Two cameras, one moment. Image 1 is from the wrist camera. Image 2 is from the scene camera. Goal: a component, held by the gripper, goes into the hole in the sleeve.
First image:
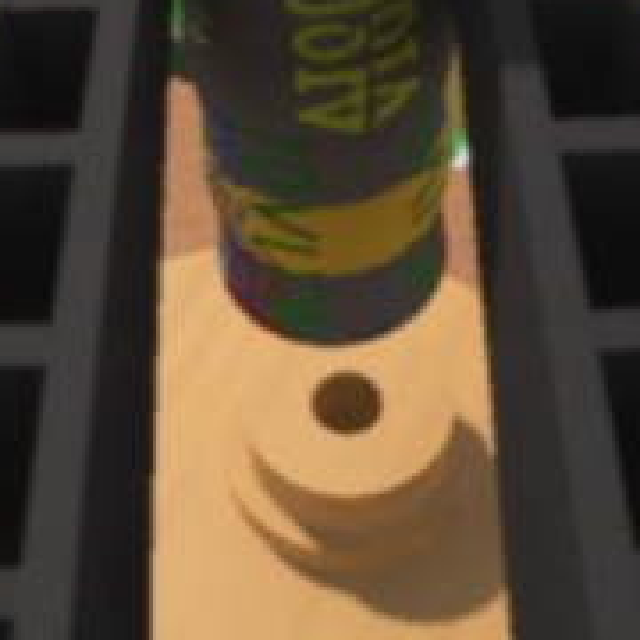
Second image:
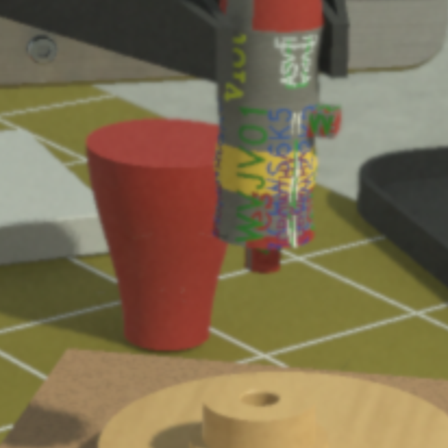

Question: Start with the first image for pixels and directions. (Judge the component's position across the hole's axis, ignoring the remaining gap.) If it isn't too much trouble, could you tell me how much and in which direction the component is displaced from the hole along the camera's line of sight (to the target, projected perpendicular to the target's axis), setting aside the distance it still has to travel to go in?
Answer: 3.1 mm toward the camera

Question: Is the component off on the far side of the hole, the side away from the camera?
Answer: No

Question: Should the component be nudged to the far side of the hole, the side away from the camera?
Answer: Yes

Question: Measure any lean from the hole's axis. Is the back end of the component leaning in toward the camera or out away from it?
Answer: toward

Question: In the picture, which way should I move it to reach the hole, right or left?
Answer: right

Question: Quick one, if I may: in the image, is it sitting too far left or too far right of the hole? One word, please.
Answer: left

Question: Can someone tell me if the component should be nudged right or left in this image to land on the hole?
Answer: It should be nudged right.

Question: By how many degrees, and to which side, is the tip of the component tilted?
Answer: 2° to the right
